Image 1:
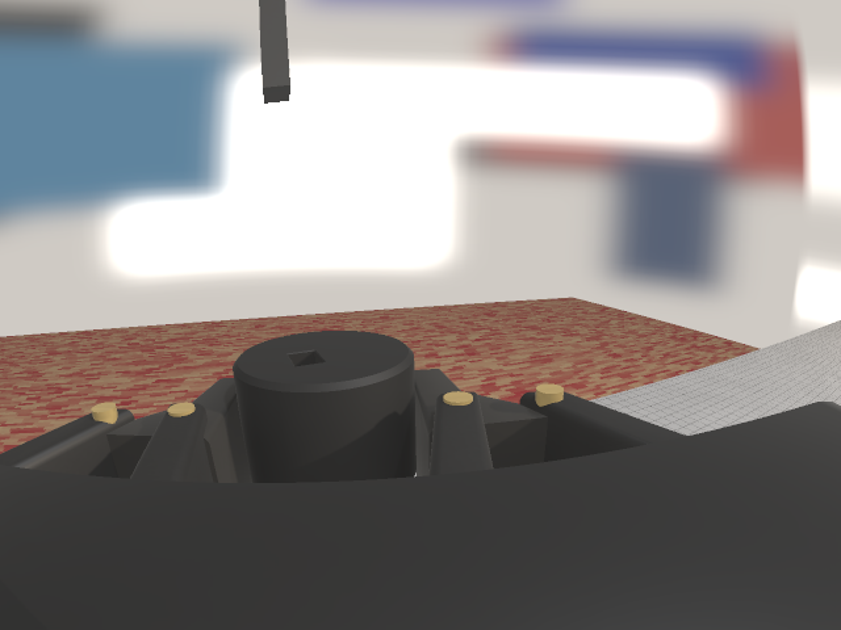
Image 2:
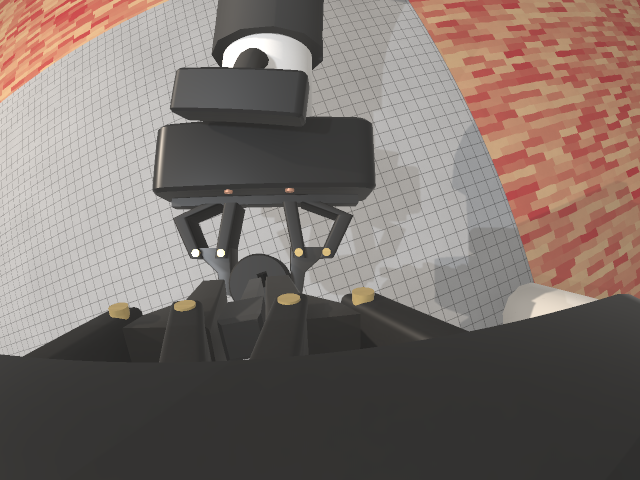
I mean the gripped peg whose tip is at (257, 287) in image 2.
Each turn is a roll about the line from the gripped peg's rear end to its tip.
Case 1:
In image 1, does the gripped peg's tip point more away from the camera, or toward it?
Toward
